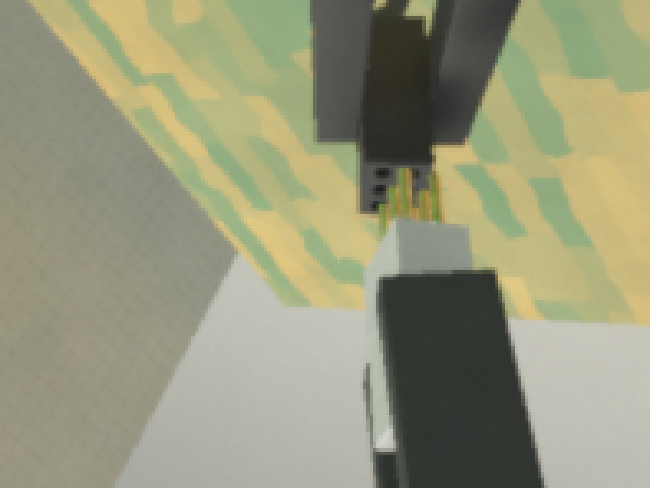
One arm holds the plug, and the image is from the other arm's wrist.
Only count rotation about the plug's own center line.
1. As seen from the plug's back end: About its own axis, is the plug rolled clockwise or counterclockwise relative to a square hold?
clockwise

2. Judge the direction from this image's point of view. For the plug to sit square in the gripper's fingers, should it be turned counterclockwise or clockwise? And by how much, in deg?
counterclockwise, 13°

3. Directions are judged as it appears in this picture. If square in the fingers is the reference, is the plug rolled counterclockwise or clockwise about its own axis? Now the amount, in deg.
clockwise, 13°

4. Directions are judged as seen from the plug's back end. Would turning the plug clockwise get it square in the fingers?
no
